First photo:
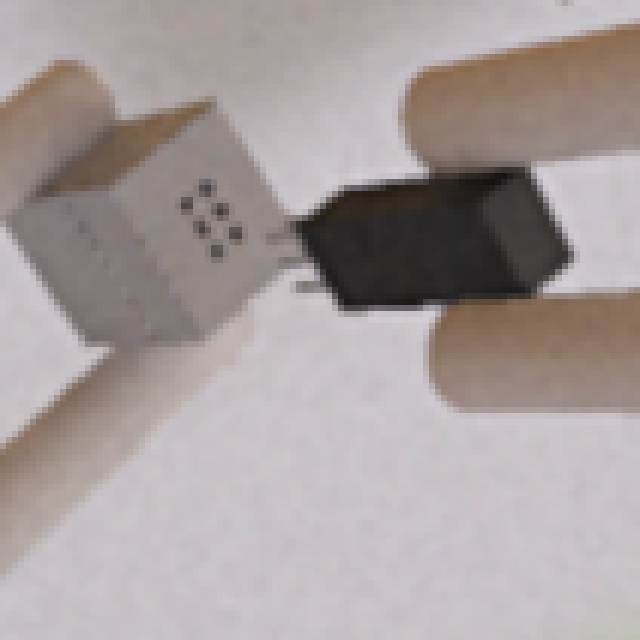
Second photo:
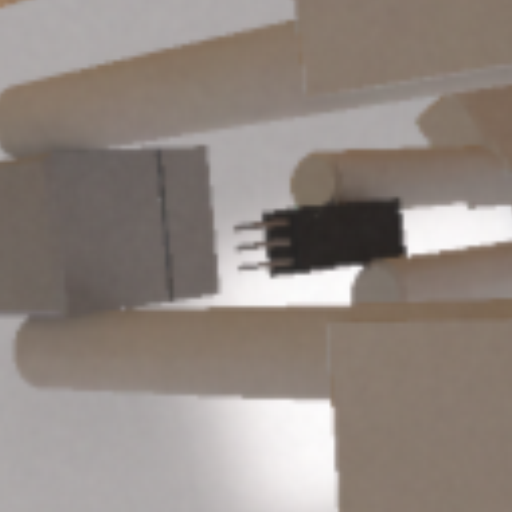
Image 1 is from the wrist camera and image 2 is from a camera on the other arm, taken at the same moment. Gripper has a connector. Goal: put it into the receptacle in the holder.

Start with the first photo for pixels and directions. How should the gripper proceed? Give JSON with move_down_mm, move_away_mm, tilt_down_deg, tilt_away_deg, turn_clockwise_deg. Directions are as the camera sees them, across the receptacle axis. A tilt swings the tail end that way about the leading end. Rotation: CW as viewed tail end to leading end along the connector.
{"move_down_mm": -4.0, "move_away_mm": -0.6, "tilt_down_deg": 0, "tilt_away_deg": 0, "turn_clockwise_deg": -3}
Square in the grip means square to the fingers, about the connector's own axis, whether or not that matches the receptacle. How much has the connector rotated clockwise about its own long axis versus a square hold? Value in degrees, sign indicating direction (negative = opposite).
-28
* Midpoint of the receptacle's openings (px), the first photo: (212, 219)
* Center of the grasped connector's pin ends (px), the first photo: (292, 255)
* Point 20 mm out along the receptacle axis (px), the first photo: (342, 201)
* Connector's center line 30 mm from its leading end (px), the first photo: (525, 231)
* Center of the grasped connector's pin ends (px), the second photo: (245, 247)
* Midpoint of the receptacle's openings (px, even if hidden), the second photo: (172, 223)
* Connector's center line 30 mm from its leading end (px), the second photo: (386, 230)
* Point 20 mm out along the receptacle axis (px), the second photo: (281, 213)
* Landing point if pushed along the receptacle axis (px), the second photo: (183, 254)
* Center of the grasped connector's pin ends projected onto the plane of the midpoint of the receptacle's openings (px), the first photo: (223, 262)
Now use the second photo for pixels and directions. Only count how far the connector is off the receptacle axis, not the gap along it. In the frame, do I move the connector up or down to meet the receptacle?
up
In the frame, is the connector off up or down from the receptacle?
down
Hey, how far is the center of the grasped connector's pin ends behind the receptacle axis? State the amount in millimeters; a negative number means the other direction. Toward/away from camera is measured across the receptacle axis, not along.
-1.3
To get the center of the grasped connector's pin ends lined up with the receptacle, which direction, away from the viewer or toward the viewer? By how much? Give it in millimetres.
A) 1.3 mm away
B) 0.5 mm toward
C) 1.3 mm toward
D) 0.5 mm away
A
